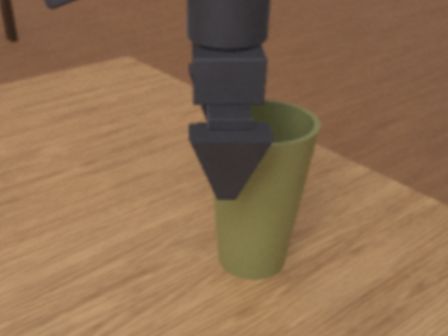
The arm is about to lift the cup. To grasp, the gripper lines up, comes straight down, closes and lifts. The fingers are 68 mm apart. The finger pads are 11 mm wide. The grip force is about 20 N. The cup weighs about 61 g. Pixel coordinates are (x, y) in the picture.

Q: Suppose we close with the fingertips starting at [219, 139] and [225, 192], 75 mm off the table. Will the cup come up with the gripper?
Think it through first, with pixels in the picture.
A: Way in: clear.
The fingers overlap it by 29 mm from their tips.
Width at the pads: 58 mm
Once gripped, the pads press on it about 20° from head-on.
Weight: about 61 g
Center of mass: [256, 197], 24 mm horizontally from the middle of where it's gripped
The pads can hold that.
Answer: Yes
